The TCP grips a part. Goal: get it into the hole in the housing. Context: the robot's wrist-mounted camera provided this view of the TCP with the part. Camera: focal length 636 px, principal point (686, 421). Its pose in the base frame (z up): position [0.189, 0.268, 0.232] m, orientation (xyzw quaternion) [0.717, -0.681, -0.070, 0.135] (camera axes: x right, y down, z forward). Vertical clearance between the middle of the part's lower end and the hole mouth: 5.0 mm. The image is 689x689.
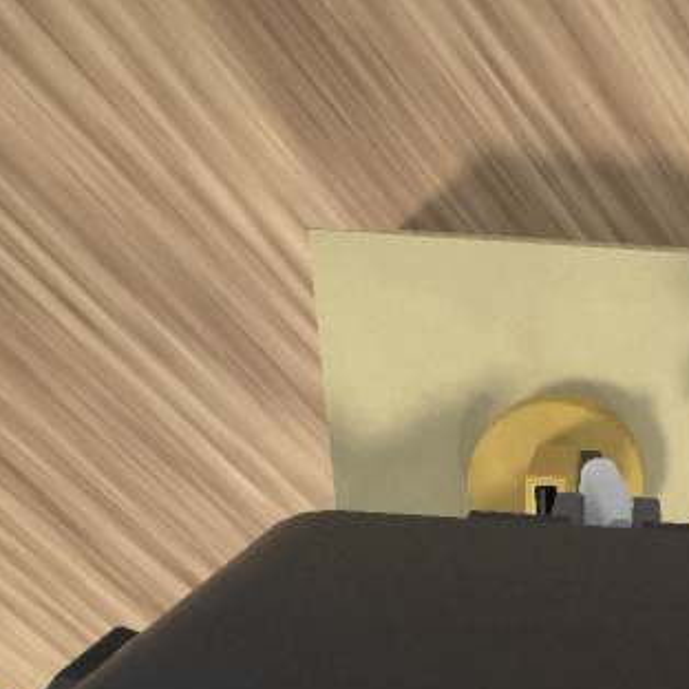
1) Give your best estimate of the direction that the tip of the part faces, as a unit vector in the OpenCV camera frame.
[-0.29, -0.28, 0.92]
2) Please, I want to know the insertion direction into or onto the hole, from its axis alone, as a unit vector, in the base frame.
[0.00, 0.00, -1.00]
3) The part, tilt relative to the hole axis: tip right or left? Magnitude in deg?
11° left
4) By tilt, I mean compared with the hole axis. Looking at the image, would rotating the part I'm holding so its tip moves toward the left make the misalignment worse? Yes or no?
Yes
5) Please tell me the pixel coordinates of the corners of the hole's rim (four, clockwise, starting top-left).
(534, 484), (557, 485), (557, 534), (535, 534)
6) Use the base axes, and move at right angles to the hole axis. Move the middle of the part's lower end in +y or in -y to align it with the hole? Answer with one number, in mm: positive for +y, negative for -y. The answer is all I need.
+10
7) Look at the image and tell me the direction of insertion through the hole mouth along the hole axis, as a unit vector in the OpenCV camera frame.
[-0.08, -0.29, 0.95]
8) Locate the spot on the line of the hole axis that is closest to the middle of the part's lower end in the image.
(543, 519)
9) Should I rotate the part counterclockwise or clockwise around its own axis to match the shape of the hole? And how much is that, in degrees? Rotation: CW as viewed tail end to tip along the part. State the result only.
3° counterclockwise
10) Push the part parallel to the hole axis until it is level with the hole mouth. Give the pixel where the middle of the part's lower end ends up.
(589, 468)
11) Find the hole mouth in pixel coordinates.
(546, 510)
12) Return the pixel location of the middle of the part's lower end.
(588, 476)
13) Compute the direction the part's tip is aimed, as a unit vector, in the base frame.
[-0.01, 0.21, -0.98]
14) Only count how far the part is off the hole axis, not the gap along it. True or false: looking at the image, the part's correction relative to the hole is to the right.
False
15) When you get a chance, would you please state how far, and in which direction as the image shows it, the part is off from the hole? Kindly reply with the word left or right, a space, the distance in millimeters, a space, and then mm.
right 7 mm
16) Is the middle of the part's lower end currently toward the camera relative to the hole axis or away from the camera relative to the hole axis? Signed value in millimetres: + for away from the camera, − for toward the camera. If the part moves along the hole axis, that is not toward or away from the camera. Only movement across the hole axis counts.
-12
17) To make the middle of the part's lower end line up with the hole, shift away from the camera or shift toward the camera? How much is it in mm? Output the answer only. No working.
12 mm away
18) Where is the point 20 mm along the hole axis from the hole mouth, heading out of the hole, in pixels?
(533, 551)
